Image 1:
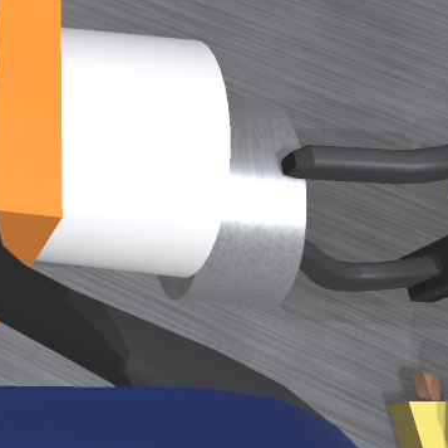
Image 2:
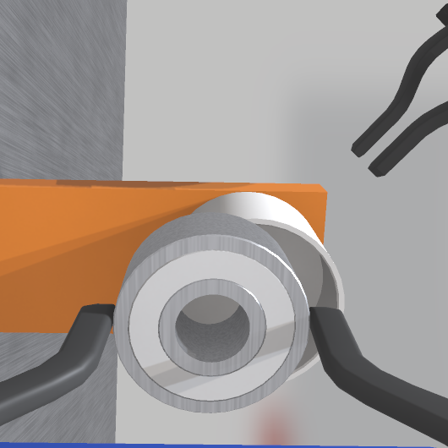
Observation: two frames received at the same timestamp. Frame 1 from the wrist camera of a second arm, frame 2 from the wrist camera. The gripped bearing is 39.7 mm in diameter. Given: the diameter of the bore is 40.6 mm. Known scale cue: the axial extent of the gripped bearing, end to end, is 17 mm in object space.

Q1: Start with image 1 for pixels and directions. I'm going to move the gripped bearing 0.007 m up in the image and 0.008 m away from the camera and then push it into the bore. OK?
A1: No. That move goes the wrong way. Tilt the gripped bearing's back end 2.4° away from the camera, pivoting on its leading end. Shift the gripped bearing 0.007 m up in the image and 0.008 m towards the camera. Then guide it straight in.
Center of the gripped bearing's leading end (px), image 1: (173, 193)
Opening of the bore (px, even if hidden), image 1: (184, 156)
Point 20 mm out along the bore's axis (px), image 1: (292, 167)
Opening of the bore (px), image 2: (251, 307)
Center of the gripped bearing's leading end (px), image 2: (209, 294)
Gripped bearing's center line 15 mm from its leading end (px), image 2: (212, 325)
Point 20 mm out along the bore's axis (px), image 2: (259, 351)
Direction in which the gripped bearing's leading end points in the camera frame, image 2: [-0.06, -0.27, 0.96]
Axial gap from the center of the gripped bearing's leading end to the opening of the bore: 0.001 m
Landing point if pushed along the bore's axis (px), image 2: (209, 292)
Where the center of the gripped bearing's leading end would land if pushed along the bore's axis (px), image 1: (168, 193)
